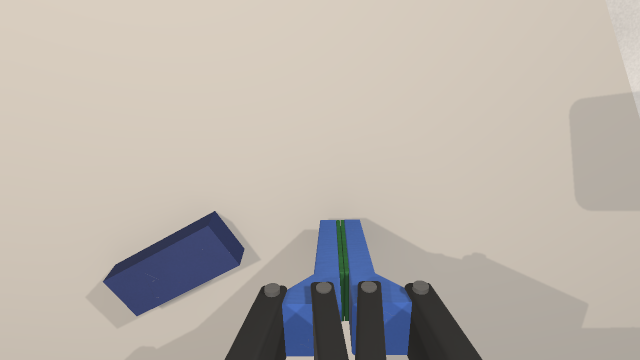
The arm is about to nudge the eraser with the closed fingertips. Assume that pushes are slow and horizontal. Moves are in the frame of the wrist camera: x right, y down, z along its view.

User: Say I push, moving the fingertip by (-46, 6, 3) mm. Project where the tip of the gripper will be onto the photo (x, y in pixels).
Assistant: (226, 254)

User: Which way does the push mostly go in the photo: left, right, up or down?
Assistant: left

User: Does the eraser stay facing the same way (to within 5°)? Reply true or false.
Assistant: true
